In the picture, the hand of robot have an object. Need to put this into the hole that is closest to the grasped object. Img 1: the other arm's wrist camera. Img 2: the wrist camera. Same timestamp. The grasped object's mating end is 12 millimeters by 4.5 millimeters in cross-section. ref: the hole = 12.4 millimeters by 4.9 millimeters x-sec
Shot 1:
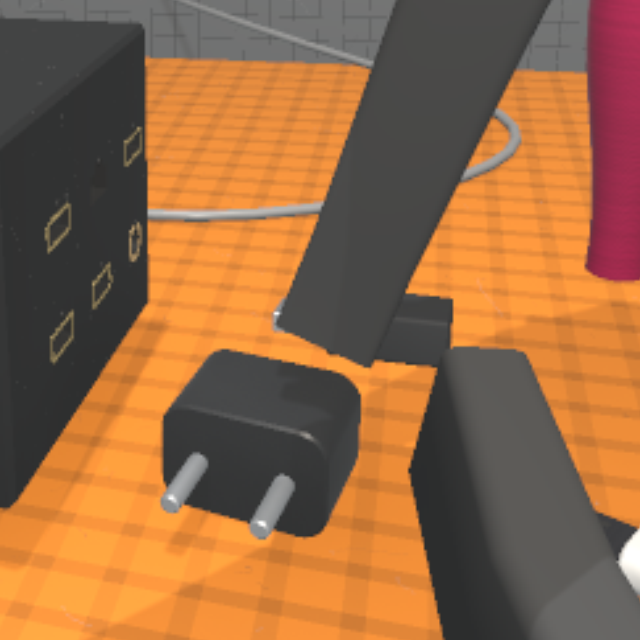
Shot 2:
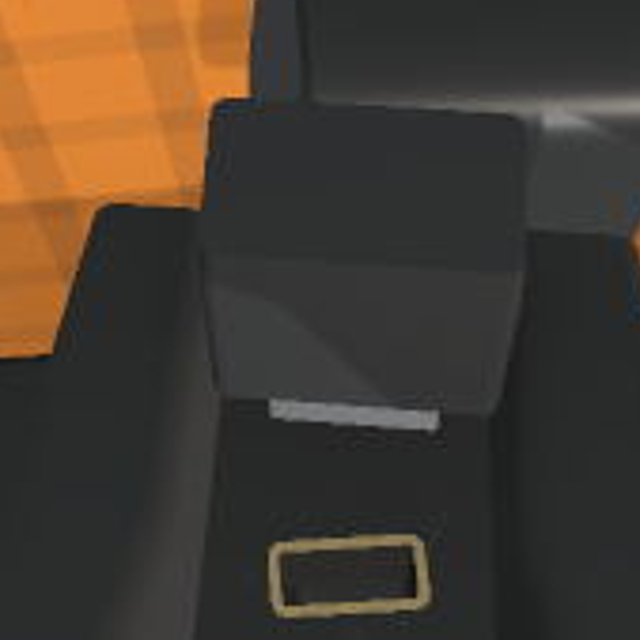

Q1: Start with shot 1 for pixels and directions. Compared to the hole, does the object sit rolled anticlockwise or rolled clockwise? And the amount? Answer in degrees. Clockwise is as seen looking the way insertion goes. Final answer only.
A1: 8 degrees clockwise
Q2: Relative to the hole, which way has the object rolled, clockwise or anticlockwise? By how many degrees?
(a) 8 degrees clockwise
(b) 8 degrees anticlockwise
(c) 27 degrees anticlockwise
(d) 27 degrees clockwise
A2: a
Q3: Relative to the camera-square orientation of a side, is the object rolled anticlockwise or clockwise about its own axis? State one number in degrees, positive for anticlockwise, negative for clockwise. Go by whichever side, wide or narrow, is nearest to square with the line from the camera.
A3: 18
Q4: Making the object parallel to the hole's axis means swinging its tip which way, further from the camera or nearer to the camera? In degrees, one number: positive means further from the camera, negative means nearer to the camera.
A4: -1
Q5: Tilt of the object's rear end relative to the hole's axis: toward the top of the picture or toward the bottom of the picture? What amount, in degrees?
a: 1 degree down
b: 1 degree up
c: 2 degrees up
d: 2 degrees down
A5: c
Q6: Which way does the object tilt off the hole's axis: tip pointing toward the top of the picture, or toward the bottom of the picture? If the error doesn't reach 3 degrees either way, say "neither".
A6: neither
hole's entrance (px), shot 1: [101, 285]
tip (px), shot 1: [277, 313]
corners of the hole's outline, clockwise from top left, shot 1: [109, 265], [110, 284], [93, 305], [93, 286]
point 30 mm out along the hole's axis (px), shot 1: [226, 302]
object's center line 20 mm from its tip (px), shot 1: [370, 323]
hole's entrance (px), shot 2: [348, 575]
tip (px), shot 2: [354, 395]
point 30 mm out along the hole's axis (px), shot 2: [349, 462]
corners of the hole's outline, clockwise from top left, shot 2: [277, 552], [413, 544], [420, 598], [282, 606]
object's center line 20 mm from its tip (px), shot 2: [358, 290]
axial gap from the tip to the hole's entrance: 42 mm
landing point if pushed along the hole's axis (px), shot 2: [351, 565]
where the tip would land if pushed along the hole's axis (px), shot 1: [101, 289]
